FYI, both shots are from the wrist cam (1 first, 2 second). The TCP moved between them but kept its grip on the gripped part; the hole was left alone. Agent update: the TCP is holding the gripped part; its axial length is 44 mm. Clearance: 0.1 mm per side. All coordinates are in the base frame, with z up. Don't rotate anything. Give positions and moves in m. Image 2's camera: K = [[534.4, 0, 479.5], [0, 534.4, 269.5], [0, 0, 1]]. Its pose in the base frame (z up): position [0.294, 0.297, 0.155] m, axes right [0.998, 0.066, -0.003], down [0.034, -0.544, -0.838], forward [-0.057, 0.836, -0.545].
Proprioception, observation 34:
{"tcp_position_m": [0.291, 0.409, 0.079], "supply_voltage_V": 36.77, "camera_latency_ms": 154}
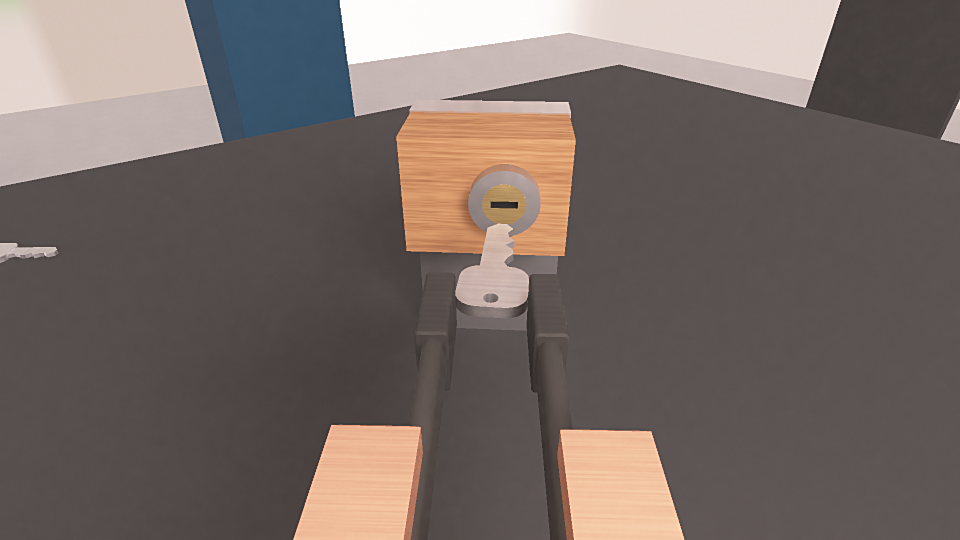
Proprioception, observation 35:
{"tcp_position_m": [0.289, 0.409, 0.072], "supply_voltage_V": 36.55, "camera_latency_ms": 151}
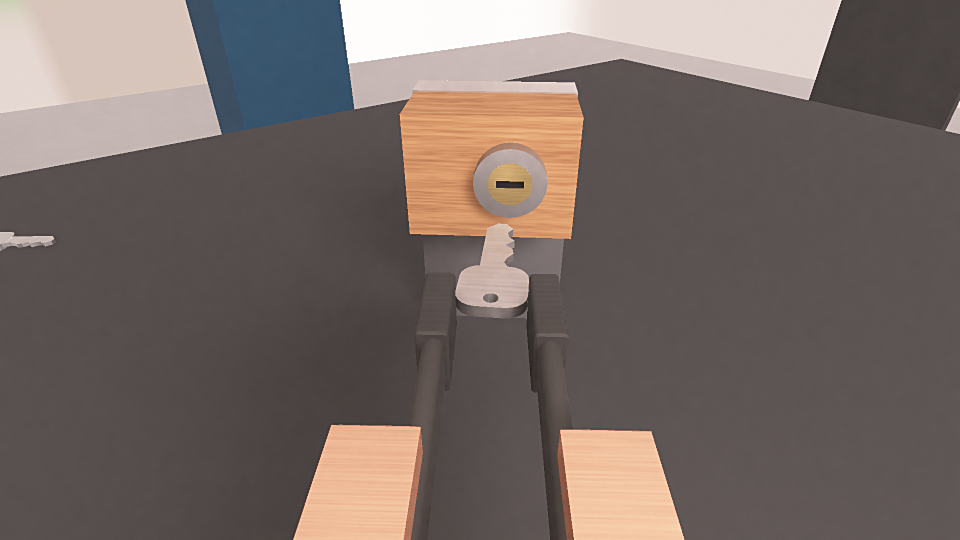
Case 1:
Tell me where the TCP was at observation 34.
[0.291, 0.409, 0.079]
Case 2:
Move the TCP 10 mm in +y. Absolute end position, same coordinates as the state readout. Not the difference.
[0.289, 0.419, 0.072]
